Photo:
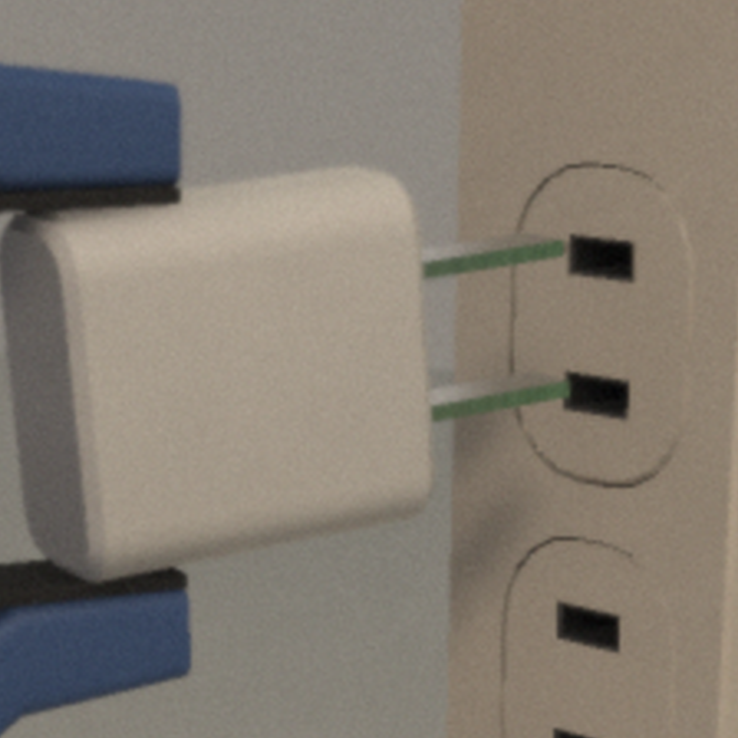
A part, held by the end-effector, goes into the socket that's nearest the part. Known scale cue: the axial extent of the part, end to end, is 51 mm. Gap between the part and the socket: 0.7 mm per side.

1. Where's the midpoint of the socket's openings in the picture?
x=598, y=327
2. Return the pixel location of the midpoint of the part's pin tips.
x=551, y=314
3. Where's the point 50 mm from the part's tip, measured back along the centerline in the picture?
x=51, y=400
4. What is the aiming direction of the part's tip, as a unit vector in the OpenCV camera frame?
[0.88, -0.24, 0.41]
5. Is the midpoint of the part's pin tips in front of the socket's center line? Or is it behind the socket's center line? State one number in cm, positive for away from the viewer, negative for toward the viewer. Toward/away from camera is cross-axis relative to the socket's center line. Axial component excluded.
-0.25
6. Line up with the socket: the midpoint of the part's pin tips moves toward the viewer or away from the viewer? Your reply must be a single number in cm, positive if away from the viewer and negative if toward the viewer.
0.25
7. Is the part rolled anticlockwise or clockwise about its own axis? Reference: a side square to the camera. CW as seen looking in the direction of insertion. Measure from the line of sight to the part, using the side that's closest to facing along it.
Clockwise
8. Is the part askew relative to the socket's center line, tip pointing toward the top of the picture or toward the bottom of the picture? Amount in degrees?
Up, 3°
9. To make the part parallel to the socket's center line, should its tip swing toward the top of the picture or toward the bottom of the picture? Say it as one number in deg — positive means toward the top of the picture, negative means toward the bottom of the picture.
-3
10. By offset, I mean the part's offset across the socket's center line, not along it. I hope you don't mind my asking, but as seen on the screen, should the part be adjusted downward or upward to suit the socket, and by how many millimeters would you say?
Downward, 1.7 mm
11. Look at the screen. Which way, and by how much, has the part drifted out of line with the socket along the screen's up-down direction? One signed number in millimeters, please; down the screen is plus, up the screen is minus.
-1.7 mm
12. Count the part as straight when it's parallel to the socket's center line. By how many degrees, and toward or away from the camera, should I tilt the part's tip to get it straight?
15 degrees, away from the camera.
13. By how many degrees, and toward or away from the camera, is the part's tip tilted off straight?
15 degrees, toward the camera.
